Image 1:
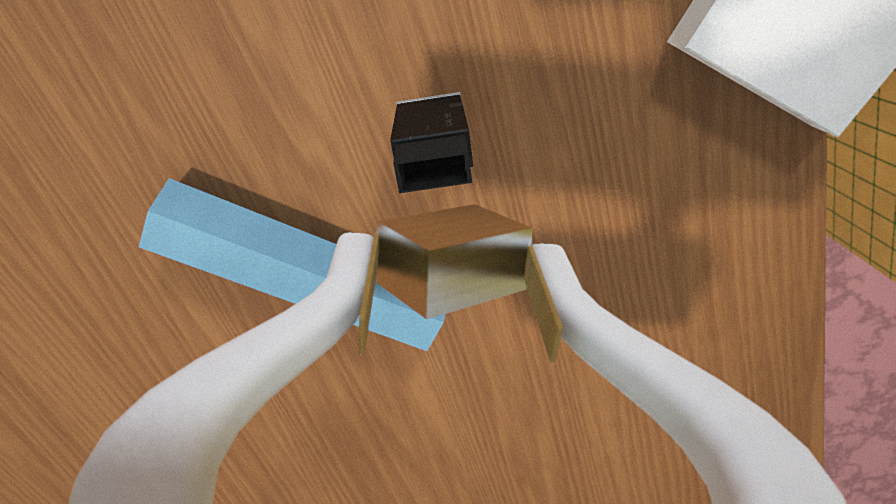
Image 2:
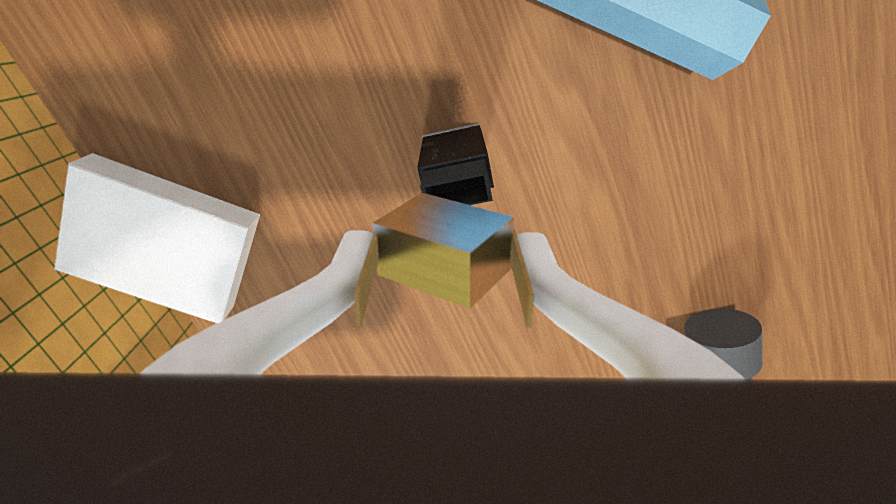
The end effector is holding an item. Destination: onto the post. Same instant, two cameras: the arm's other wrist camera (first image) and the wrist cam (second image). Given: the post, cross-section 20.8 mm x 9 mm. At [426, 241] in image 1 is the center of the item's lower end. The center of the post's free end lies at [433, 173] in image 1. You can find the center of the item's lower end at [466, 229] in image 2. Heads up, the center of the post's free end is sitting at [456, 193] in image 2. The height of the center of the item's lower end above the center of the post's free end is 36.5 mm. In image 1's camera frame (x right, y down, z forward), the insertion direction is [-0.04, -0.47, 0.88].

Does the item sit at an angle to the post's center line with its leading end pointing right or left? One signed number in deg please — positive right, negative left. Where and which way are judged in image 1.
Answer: -34
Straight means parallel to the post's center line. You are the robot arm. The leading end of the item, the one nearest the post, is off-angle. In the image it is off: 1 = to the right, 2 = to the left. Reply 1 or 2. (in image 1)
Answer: 2
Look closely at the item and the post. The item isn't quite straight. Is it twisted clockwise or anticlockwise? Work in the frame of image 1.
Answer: clockwise
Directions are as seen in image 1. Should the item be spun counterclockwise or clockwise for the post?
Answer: Counterclockwise
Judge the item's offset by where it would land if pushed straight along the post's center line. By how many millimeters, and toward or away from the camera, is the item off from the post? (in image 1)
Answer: 2.7 mm away from the camera.
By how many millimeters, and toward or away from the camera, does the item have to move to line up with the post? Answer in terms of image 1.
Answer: 2.7 mm toward the camera.
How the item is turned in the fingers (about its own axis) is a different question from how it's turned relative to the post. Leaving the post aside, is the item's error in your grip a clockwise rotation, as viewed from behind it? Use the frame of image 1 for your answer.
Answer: No
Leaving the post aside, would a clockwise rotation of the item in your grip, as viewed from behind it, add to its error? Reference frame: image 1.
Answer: No
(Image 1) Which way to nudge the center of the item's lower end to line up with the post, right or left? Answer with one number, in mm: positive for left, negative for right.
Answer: -2.0
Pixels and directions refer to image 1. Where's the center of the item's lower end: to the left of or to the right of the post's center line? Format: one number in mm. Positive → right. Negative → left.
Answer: -2.0
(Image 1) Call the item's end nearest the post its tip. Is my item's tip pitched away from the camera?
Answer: Yes.
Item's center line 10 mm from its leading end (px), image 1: [453, 256]
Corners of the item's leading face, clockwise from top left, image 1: [375, 220], [473, 203], [470, 259], [375, 282]
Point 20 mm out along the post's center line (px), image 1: [434, 201]
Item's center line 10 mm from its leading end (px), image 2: [443, 246]
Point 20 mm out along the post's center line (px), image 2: [457, 216]
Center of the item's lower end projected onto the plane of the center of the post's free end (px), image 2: [462, 184]
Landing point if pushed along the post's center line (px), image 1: [426, 182]
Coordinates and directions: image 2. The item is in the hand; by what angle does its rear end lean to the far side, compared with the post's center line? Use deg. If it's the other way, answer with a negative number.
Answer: 4
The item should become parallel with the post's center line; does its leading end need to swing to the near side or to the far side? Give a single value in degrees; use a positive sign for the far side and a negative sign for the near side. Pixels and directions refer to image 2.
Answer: 4
